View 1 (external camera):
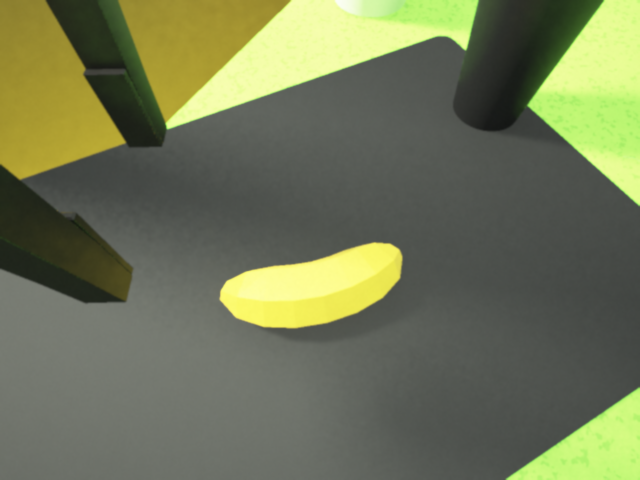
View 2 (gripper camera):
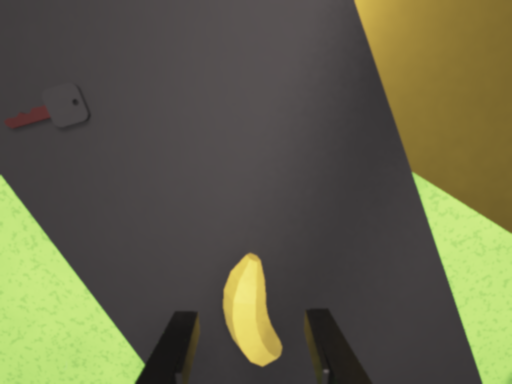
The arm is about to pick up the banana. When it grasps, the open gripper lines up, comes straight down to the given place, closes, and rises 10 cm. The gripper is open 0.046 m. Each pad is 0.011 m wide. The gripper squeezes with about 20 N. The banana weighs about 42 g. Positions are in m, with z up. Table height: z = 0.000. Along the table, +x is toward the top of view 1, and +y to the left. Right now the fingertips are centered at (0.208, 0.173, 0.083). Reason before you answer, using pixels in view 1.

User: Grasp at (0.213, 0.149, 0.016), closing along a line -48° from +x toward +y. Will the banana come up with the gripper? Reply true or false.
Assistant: Open fingertips: (205, 305) and (283, 246)
Their height above the table: 0.016 m
Way in: clear.
The fingers overlap it by 0.007 m from their tips.
They meet a corner or a slope.
That's too steep for friction to hold.
Answer: false
